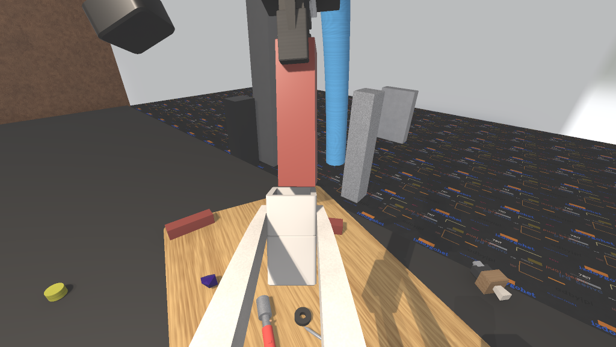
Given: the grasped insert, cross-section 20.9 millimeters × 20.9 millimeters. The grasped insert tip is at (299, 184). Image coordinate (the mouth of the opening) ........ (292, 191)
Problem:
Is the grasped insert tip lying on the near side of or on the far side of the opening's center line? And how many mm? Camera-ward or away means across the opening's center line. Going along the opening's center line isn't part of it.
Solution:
Hard to tell from this view: somewhere between 6.0 mm to the near side and 7.0 mm to the far side. A closer look or another angle would help.
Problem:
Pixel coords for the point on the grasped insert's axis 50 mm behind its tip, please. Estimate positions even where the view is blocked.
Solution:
(298, 98)
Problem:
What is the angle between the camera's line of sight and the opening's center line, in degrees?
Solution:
79 degrees
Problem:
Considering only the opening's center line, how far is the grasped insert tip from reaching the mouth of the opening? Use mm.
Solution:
4.1 mm
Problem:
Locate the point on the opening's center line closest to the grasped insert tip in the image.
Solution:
(292, 184)
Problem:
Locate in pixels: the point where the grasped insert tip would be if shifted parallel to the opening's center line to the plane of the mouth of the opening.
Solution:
(299, 190)
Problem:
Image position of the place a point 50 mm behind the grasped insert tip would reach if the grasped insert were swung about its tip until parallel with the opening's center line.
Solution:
(298, 98)
